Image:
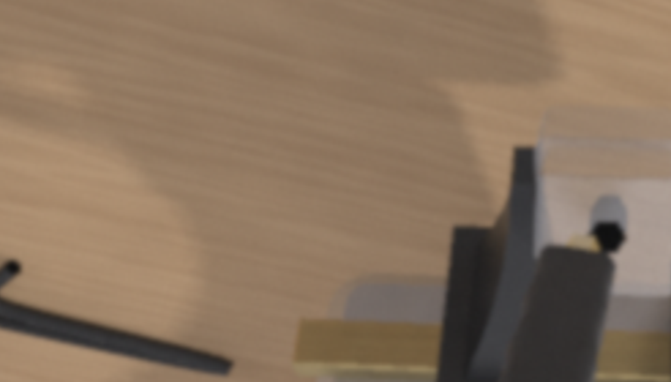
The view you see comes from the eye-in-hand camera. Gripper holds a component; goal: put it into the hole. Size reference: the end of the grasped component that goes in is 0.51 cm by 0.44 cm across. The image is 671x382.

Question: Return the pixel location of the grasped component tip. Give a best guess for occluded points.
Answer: (581, 249)

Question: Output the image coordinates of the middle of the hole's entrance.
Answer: (607, 237)

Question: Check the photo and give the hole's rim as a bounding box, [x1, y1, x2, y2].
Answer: [588, 221, 625, 252]

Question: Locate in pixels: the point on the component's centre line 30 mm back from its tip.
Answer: (555, 348)

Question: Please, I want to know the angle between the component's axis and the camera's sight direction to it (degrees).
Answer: 23°

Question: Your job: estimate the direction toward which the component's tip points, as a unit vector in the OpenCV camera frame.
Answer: [0.07, -0.37, 0.93]

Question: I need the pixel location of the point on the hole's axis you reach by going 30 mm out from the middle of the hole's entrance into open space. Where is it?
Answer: (596, 345)

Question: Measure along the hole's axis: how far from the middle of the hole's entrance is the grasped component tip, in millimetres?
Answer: 7.1 mm

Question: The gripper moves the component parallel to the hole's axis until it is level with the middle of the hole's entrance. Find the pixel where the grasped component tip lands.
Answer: (584, 226)

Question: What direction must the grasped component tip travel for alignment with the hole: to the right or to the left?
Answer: right

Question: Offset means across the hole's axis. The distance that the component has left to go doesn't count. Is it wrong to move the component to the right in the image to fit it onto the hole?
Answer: No

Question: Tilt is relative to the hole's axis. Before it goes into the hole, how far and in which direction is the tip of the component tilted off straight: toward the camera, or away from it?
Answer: 3° away from the camera

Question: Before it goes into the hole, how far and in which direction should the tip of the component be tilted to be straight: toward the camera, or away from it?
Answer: 3° toward the camera

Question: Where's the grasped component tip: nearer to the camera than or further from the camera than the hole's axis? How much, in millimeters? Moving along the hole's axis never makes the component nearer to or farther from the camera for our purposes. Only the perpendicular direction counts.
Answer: nearer, 1.2 mm

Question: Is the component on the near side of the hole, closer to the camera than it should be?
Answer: Yes

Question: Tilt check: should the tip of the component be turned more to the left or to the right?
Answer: left

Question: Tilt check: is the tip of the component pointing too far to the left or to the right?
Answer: right

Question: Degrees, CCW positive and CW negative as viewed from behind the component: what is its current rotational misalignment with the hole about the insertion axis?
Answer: -7°
